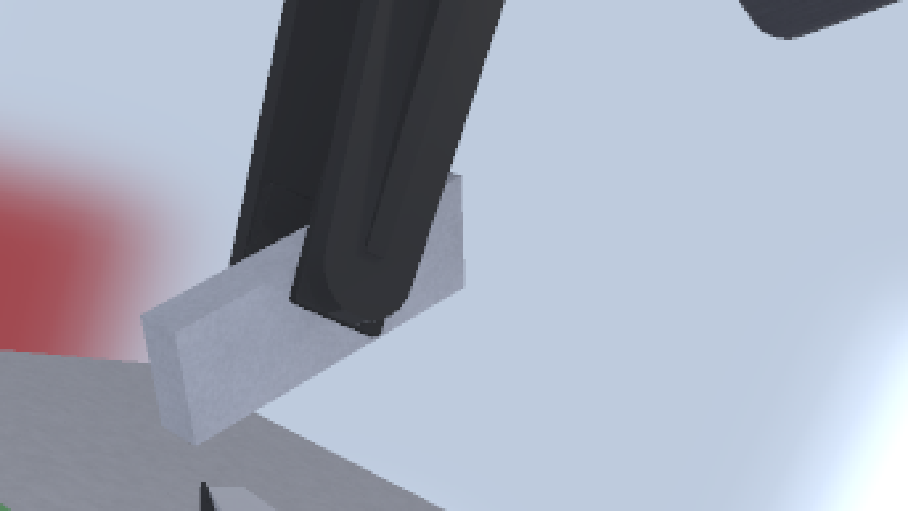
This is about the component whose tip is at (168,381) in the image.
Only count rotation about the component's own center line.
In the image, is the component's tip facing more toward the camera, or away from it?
Toward

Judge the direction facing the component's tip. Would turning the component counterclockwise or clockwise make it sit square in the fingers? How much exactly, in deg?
Counterclockwise, 26°

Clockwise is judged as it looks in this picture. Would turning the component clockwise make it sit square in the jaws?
No

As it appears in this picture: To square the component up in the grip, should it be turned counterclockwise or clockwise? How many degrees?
Counterclockwise, 26°
